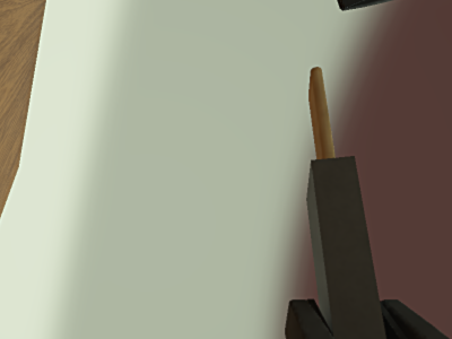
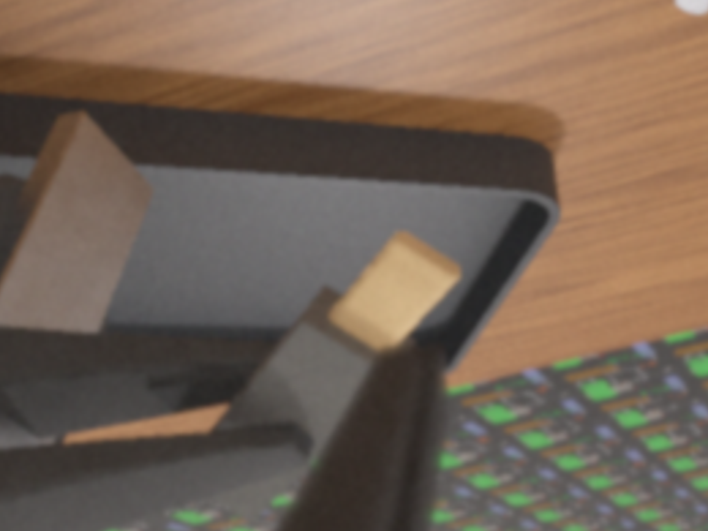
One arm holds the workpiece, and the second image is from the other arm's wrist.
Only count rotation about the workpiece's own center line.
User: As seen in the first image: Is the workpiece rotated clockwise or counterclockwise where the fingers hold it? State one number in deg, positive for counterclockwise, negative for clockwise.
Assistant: 13
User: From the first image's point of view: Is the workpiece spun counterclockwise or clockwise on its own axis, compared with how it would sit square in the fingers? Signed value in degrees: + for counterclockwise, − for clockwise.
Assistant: 13
